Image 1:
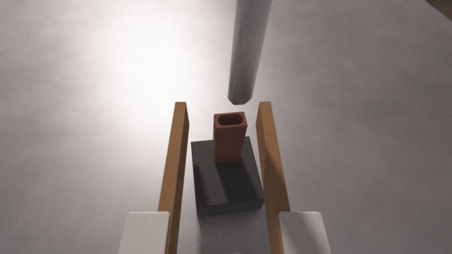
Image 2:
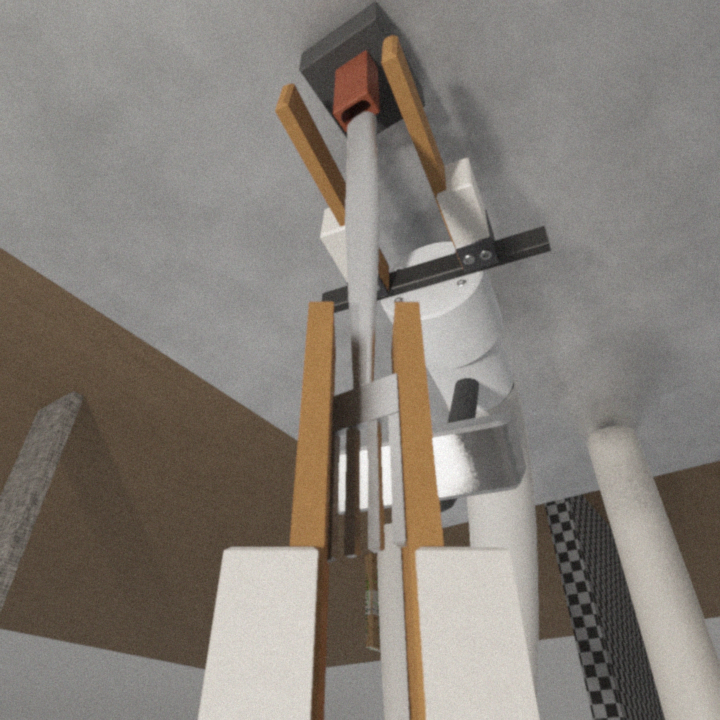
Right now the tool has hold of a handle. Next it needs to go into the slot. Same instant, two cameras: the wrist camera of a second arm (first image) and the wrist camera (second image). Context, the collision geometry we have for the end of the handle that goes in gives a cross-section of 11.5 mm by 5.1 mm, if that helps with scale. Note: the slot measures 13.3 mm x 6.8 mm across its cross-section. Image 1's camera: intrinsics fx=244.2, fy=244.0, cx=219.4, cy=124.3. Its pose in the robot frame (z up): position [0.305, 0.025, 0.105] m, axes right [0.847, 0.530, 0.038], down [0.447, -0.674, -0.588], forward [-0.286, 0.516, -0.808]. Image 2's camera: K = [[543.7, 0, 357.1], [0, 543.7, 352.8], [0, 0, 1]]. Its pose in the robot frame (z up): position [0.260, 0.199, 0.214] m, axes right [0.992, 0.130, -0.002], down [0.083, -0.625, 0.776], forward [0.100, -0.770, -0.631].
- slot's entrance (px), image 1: (230, 119)
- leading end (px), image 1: (238, 102)
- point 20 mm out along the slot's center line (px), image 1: (233, 92)
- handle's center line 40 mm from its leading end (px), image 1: (250, 26)
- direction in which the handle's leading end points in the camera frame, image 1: [-0.04, 0.59, 0.81]
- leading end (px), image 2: (361, 117)
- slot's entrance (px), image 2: (356, 112)
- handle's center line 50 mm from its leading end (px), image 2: (362, 197)
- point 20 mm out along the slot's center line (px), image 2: (356, 139)
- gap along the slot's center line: 10.6 mm
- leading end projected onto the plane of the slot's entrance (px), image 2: (361, 104)
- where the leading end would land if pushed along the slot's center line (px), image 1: (236, 116)
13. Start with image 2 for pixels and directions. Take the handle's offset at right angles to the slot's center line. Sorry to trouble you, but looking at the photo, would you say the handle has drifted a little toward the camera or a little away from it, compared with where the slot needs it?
toward
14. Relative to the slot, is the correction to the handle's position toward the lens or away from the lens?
Away from the lens
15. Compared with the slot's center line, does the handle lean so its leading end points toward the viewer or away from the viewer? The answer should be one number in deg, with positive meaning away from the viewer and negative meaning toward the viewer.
0.0
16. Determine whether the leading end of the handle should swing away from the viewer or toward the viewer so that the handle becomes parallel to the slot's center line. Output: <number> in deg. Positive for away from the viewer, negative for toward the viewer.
0.0
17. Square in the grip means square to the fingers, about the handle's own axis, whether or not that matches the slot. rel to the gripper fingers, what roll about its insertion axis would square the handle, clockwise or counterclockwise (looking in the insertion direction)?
clockwise
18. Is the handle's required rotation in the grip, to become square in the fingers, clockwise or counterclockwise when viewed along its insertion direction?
Clockwise
